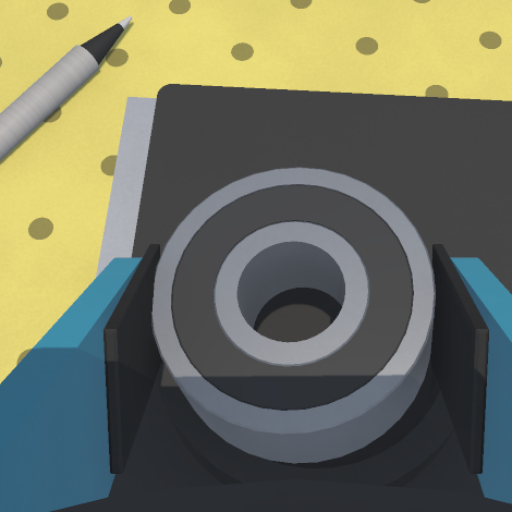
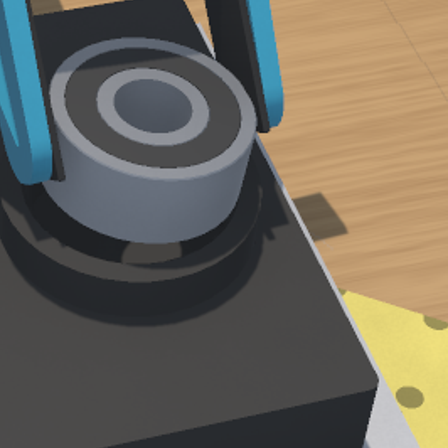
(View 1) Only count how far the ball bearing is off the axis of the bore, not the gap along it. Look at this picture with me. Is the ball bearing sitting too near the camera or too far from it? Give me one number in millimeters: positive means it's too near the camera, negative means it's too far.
+1.2 mm
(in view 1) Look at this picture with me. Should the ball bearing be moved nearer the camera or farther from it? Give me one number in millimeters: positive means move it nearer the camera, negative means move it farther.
-1.2 mm
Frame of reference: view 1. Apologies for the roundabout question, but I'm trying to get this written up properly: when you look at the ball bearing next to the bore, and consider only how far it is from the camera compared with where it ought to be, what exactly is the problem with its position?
It's too close to the camera
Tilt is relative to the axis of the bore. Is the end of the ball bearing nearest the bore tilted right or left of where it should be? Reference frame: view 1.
right
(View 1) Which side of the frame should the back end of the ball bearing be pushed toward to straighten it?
Right
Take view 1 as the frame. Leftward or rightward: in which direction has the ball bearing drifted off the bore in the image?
Leftward
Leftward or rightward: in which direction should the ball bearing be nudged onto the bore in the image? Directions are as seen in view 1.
Rightward
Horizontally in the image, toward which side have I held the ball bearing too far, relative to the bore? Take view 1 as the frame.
The left.
